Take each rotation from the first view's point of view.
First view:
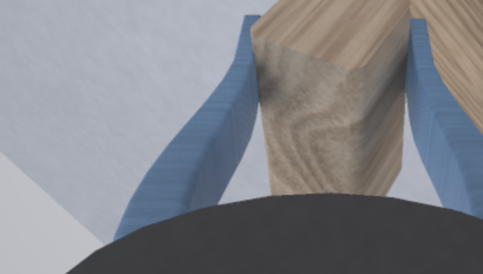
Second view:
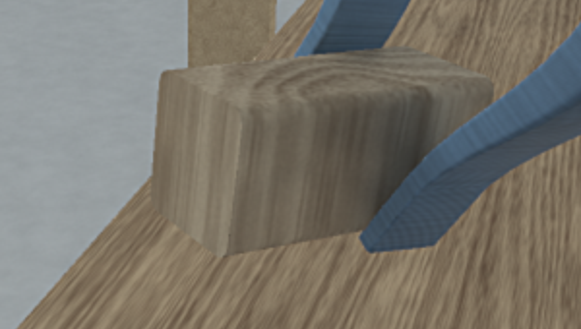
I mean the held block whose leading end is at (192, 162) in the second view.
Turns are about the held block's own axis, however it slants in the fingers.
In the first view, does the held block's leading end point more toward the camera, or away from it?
Away
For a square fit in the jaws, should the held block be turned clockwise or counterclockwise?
Counterclockwise
